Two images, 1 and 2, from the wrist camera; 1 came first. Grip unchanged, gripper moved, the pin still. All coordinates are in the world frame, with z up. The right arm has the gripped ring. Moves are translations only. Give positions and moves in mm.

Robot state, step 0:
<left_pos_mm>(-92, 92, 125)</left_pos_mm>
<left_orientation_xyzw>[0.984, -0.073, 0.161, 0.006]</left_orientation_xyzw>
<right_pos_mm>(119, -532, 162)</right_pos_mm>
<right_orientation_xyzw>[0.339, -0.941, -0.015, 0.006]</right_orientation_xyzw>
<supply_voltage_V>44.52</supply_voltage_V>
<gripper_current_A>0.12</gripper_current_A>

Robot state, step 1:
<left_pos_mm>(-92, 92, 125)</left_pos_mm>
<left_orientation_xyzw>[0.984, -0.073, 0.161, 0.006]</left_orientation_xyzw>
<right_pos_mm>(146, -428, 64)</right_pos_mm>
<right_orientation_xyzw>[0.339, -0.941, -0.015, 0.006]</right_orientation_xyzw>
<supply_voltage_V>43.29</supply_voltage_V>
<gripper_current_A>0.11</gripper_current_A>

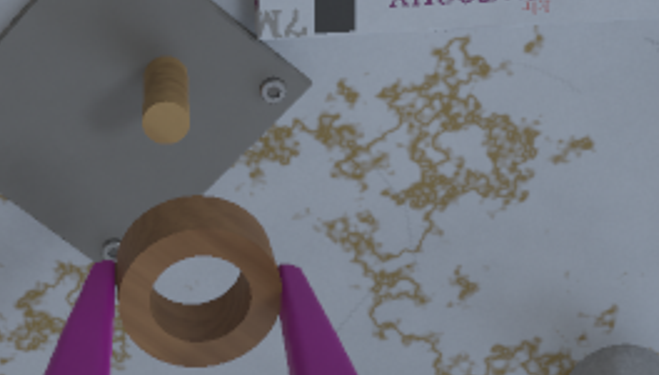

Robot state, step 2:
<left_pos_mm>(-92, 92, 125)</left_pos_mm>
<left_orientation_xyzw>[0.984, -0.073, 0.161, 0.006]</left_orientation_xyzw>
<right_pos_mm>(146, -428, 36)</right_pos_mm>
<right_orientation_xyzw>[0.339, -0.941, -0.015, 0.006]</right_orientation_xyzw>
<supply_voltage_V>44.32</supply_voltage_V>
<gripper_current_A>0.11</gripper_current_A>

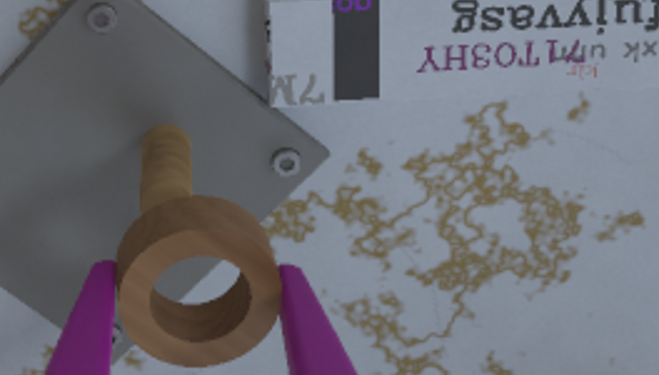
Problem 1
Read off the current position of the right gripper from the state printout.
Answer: (146, -428, 36)
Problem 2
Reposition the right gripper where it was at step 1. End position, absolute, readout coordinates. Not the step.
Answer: (146, -428, 64)
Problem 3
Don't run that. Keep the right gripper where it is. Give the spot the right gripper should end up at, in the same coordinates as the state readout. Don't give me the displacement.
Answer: (146, -428, 36)
